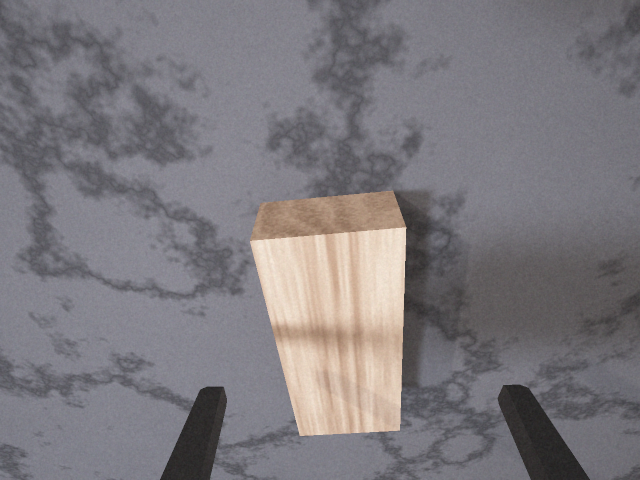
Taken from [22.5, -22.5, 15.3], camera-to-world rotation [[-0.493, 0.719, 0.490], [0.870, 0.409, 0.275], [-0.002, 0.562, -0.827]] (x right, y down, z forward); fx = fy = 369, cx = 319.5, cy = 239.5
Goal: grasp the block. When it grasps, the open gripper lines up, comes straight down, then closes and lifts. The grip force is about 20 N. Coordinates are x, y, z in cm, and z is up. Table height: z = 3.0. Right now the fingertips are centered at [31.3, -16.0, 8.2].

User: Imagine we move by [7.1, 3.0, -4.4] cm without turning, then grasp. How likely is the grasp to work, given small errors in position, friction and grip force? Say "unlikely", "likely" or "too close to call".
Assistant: too close to call
